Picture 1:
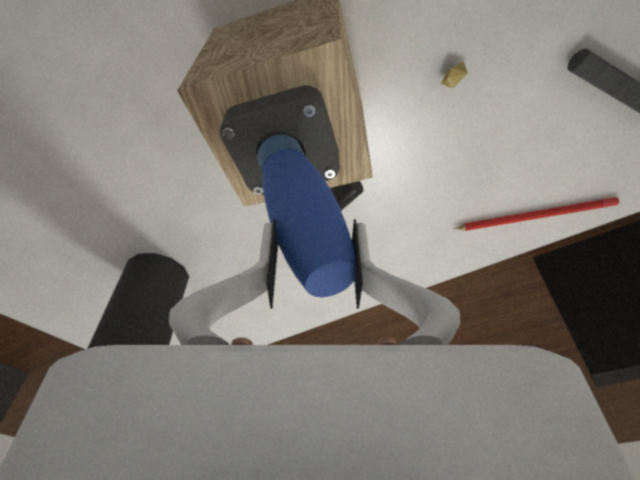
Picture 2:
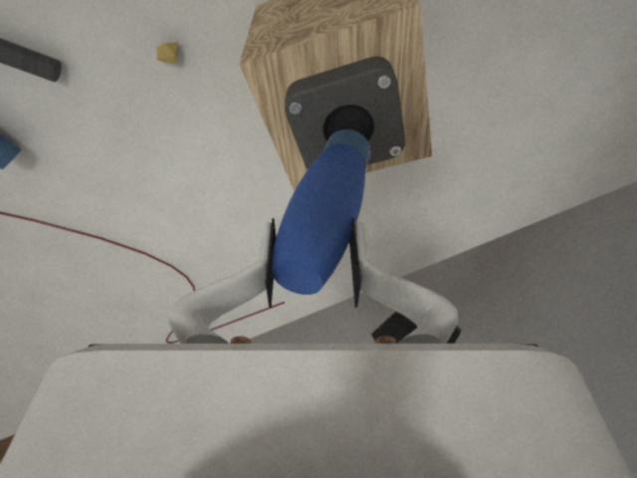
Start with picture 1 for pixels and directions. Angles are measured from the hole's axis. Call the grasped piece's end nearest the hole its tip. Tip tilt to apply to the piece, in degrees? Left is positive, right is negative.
-17.1°
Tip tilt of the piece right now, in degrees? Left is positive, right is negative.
+17.1°
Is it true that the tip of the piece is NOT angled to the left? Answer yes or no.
no
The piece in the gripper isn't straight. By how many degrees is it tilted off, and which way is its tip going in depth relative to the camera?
4.1°, tip away from the camera
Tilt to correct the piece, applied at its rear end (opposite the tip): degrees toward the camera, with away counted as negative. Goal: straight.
-4.1°
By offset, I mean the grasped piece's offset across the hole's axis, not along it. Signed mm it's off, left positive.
1 mm
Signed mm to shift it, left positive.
-1 mm
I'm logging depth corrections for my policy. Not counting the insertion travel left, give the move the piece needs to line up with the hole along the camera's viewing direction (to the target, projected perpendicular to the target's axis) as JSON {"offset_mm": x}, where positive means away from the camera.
{"offset_mm": 5}
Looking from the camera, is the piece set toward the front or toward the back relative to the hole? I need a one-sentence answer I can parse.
It is set toward the front.
